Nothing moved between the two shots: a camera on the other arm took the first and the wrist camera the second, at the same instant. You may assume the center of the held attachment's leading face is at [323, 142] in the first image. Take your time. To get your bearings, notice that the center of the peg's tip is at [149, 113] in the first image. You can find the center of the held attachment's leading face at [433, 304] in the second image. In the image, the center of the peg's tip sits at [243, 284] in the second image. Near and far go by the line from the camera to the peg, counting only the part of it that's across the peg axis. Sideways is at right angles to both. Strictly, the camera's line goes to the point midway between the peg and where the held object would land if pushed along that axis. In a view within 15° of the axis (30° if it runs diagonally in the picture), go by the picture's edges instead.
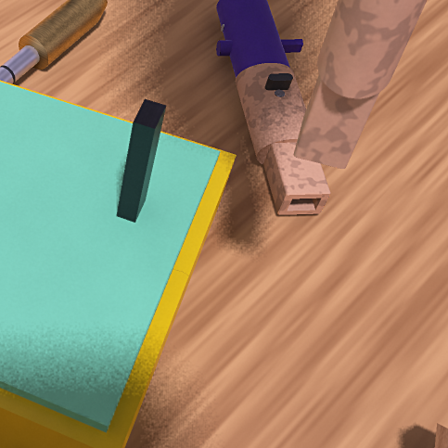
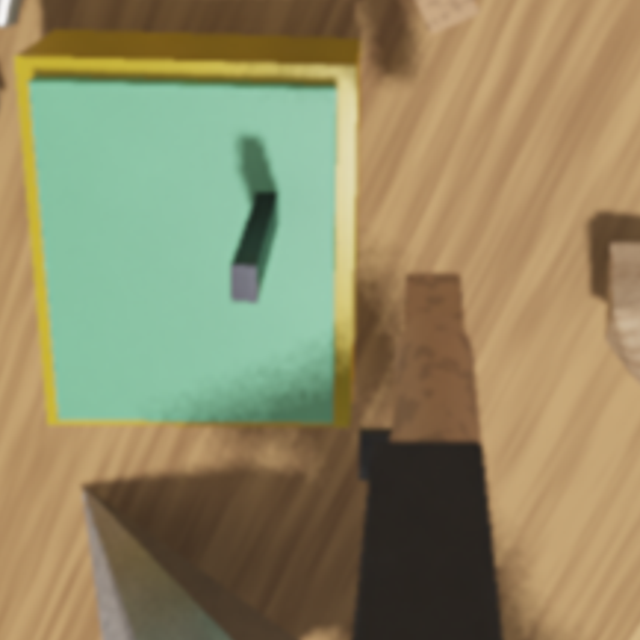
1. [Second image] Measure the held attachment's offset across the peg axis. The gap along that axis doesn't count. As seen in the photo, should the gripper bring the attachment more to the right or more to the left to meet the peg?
It should bring it more to the left.
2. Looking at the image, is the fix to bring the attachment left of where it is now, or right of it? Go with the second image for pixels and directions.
The fix is to bring it left.
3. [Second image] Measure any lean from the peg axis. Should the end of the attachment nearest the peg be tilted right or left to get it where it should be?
left
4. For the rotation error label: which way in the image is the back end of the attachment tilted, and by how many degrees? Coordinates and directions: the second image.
Left, 2°
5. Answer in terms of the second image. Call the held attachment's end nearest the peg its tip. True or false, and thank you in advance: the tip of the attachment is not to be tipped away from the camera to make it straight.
True
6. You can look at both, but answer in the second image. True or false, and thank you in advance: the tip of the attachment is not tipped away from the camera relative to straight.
False
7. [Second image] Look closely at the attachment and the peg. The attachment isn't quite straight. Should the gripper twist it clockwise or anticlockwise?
clockwise
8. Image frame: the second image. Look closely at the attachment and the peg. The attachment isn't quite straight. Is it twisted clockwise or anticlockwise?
anticlockwise
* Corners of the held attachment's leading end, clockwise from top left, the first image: [303, 116], [353, 128], [345, 171], [292, 157]
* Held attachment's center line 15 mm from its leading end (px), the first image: [349, 78]
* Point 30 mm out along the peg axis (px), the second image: [209, 394]
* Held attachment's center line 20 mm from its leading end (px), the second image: [434, 372]
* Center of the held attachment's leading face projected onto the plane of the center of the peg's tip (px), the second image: [432, 286]
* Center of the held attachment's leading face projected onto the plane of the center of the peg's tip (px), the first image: [313, 163]
